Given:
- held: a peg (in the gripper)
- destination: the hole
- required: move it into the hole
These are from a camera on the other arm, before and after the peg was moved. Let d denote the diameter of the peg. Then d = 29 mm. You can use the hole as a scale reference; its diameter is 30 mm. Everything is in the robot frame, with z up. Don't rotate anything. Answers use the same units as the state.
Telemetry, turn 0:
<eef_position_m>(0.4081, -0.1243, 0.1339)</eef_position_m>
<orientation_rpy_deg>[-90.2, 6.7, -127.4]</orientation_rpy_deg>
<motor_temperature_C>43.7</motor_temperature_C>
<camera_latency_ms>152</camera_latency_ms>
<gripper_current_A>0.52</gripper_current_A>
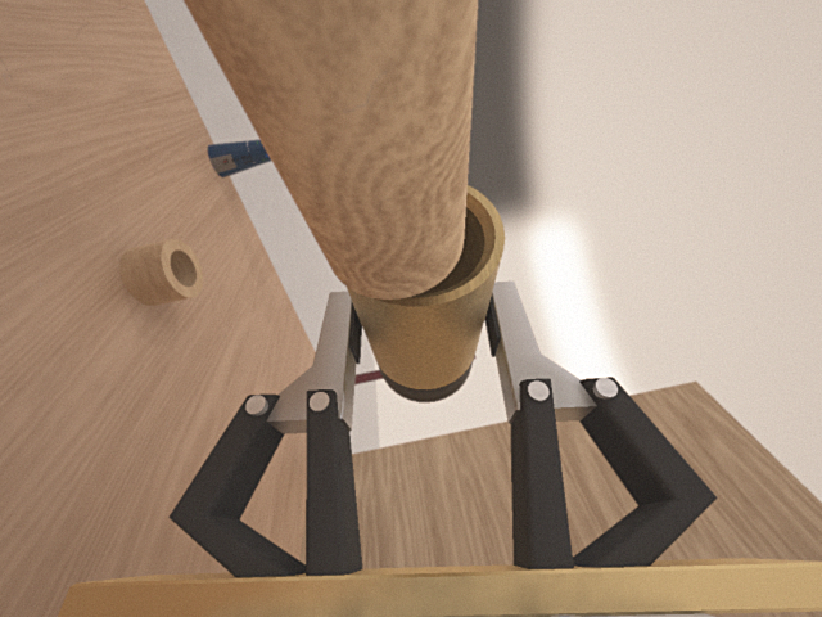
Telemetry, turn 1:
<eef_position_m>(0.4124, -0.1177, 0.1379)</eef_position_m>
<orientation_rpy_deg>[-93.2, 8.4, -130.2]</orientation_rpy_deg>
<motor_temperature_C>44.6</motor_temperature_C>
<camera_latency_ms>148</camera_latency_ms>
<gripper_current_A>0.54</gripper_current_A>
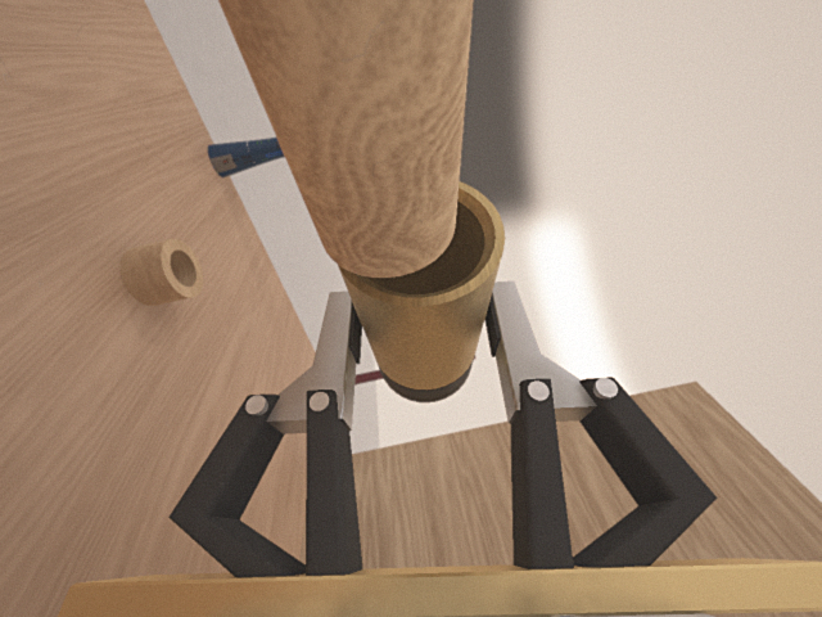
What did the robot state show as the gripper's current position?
(0.4124, -0.1177, 0.1379)
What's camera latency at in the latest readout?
148 ms
